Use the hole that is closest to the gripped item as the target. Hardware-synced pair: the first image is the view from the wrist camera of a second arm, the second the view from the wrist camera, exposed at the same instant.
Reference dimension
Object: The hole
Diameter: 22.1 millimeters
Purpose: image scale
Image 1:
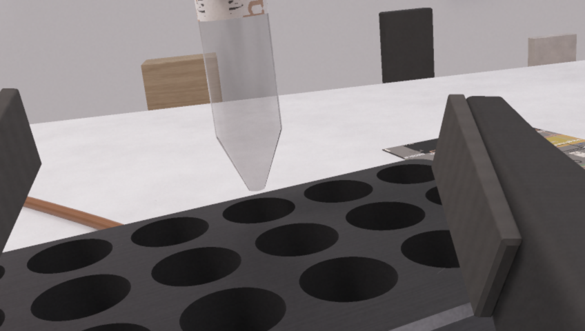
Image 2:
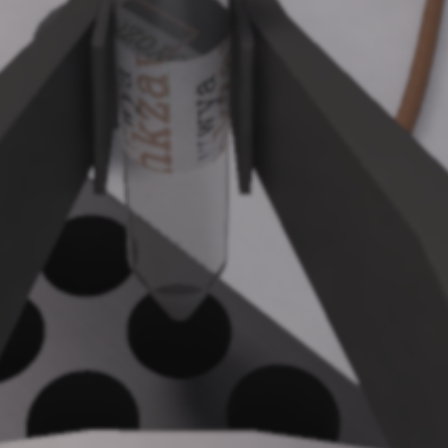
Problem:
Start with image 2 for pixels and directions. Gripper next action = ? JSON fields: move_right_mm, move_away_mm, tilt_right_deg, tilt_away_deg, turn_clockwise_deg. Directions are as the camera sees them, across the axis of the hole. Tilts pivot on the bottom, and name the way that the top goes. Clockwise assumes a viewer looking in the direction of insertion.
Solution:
{"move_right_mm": -0.1, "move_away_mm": 0.1, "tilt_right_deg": 1, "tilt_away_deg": -1, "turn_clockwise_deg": 0}
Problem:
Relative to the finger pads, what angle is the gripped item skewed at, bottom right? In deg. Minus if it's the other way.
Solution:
+1
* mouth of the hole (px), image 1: (258,209)
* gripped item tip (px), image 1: (256,188)
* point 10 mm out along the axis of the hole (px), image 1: (255,178)
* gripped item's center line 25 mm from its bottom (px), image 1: (245,106)
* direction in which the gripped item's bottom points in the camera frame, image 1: [0.11, 0.95, 0.29]
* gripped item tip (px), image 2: (179,309)
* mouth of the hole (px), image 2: (179,329)
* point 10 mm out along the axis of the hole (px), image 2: (179,299)
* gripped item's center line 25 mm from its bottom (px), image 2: (177,226)
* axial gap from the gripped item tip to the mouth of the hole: 6.7 mm
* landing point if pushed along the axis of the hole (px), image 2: (179,330)
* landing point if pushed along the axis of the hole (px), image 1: (259,209)
